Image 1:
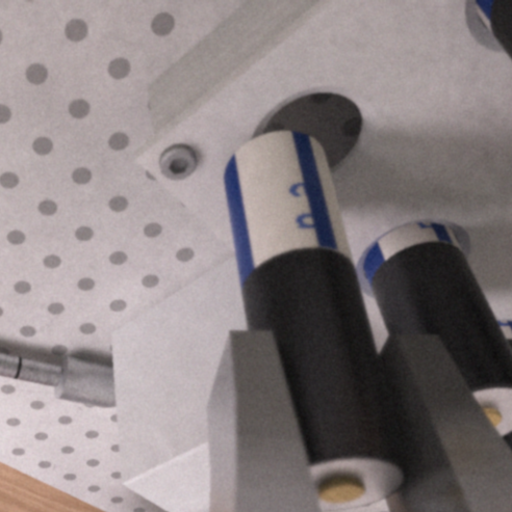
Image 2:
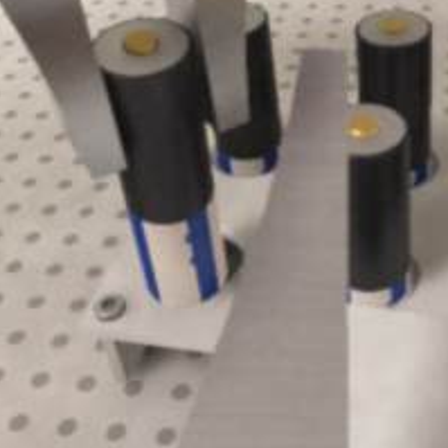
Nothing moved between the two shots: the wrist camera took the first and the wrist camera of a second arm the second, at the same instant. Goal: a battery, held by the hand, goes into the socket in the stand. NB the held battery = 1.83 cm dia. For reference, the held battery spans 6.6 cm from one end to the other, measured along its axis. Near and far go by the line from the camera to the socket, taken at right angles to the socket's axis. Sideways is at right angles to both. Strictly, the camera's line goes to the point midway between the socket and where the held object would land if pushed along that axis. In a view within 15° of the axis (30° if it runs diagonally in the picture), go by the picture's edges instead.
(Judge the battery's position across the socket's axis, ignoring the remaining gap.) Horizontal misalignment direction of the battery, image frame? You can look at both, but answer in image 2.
left
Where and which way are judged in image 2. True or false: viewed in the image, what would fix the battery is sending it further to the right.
True
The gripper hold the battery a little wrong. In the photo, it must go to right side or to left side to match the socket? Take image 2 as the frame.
Right side
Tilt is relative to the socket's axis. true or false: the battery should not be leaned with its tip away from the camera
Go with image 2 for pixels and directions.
true
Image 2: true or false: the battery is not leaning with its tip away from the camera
false
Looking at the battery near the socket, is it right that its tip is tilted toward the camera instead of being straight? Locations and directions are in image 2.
No
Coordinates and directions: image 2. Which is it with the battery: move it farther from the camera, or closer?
Move it farther from the camera, 6.2 mm.
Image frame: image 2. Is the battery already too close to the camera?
Yes
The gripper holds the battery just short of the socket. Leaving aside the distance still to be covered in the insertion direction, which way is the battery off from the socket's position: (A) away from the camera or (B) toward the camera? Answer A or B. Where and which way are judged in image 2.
B
